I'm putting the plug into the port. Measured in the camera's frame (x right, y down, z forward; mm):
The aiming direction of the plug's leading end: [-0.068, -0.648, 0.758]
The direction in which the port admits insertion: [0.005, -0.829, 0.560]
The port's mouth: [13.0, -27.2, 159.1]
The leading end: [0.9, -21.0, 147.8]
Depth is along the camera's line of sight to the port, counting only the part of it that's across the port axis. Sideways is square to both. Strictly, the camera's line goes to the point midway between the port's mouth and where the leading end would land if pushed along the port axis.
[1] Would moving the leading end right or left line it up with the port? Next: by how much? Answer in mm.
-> right, 12 mm
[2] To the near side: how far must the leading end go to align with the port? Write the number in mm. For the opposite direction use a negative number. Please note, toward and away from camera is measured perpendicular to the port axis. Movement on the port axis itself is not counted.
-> -7
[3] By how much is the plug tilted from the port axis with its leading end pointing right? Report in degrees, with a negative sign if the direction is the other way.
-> -5
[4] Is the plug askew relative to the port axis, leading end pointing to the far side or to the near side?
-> far side
